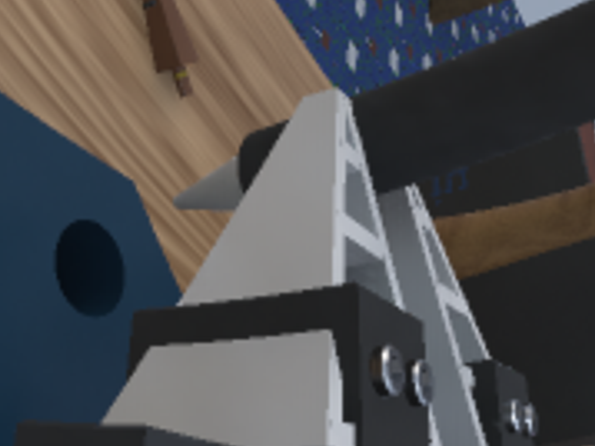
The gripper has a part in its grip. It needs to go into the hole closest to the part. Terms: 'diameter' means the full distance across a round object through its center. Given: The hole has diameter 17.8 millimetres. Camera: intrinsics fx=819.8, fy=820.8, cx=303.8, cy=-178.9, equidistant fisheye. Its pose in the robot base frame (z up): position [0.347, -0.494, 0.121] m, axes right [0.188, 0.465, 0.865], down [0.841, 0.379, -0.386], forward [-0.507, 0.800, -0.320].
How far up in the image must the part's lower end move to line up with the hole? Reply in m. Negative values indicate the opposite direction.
-0.009
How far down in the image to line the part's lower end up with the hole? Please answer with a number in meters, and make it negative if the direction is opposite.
0.009
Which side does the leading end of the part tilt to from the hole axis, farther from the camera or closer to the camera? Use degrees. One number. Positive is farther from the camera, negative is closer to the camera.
5.1
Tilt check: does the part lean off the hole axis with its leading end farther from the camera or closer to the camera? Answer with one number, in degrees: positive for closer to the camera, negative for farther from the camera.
-5.1
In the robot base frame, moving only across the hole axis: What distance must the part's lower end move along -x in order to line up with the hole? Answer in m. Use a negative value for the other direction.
-0.010
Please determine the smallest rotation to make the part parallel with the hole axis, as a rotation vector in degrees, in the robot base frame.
[-5, 2, 0]
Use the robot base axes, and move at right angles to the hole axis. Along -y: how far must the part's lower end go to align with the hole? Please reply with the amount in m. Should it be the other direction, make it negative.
0.006
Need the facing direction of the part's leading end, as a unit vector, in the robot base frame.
[0.04, 0.09, -1.00]
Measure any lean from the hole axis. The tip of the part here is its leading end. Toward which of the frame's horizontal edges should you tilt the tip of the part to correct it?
Toward the top edge
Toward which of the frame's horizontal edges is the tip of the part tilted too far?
Toward the bottom edge
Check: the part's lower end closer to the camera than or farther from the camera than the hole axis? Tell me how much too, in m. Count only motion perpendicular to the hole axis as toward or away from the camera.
0.007 m farther
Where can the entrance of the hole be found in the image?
[91, 268]
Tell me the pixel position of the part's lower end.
[177, 202]
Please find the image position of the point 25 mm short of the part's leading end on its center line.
[296, 168]
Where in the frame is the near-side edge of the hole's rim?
[56, 274]
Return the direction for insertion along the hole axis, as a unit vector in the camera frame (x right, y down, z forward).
[-0.87, 0.39, 0.32]
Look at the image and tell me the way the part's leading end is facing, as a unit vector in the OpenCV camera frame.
[-0.81, 0.45, 0.37]
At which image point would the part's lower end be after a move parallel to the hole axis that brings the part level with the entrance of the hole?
[106, 215]
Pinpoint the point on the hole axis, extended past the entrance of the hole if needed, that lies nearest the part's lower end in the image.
[164, 258]
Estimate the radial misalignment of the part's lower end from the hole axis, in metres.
0.011
